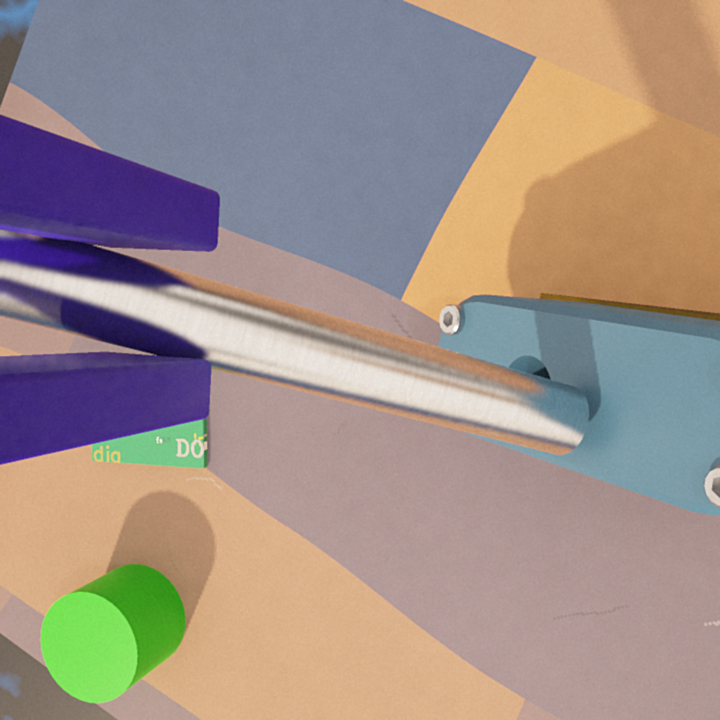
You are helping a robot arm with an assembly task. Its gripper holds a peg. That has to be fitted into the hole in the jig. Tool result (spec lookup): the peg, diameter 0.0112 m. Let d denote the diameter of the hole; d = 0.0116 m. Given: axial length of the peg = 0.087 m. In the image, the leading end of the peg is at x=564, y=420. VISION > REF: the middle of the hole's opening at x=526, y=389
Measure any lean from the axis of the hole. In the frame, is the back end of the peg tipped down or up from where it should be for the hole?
up

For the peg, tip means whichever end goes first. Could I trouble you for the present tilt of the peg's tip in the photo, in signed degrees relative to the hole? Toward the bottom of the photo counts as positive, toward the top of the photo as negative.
+13.1°

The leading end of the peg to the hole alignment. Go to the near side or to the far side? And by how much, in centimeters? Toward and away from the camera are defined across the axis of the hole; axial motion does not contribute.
far side, 1.08 cm

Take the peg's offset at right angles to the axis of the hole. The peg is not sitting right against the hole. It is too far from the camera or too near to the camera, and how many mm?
Too near to the camera, by 10.8 mm.

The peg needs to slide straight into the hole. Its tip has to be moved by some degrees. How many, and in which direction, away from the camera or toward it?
7.7 degrees, away from the camera.

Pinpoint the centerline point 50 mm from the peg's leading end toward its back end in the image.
x=277, y=342

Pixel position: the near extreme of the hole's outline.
x=551, y=388

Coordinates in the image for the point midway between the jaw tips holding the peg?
x=156, y=302

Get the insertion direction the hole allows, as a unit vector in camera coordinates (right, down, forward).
[0.82, 0.02, 0.57]

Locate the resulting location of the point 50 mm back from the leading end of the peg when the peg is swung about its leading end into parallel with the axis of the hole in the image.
x=291, y=428

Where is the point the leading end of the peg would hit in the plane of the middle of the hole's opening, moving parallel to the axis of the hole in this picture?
x=575, y=420

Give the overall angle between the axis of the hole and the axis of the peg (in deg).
15.1°
